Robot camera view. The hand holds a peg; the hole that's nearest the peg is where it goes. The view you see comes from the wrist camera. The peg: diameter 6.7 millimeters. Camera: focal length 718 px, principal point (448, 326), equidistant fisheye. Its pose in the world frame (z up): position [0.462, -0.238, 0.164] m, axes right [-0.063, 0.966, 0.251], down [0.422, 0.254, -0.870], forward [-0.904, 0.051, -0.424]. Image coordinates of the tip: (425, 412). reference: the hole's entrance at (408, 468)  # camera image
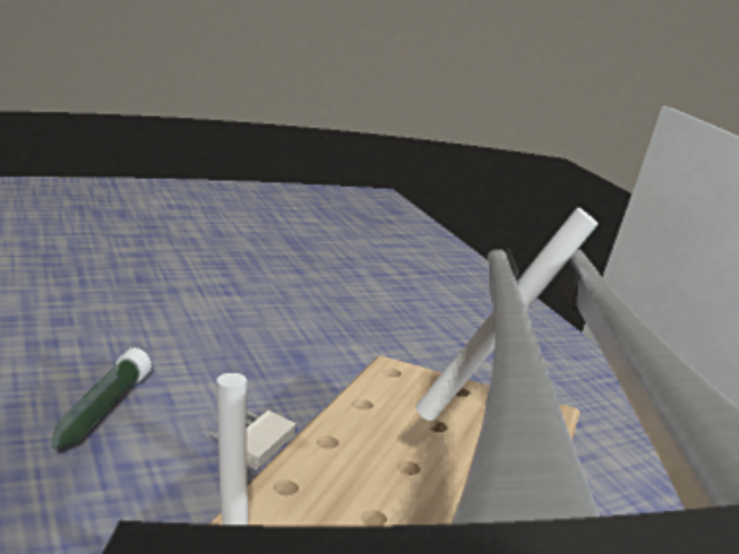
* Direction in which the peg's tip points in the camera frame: [-0.59, 0.74, 0.34]

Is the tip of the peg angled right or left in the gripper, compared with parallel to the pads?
Left

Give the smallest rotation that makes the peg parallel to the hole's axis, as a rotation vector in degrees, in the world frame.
[28, 1, 1]
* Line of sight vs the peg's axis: 63.9 deg

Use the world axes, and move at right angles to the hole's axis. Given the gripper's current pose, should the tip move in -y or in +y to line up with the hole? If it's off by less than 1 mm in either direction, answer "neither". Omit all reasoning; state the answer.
-y

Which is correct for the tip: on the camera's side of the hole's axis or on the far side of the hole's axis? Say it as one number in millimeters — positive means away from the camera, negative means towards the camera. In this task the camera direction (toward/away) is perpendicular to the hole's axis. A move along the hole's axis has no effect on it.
-5.3

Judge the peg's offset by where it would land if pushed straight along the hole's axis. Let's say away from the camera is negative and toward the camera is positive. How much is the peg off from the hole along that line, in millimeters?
+5.3 mm
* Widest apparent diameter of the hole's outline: 24 px
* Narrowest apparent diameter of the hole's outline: 14 px
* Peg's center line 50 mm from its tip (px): (534, 280)

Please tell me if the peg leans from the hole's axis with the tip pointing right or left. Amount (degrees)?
Left, 28.2 deg
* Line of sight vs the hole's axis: 54.8 deg

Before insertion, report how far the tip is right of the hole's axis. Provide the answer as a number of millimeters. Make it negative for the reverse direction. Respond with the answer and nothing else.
2.6

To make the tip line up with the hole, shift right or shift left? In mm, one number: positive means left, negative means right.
2.6
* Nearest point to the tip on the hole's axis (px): (417, 401)

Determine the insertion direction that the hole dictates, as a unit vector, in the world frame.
[0.03, 0.12, -0.99]
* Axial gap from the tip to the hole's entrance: 23.9 mm
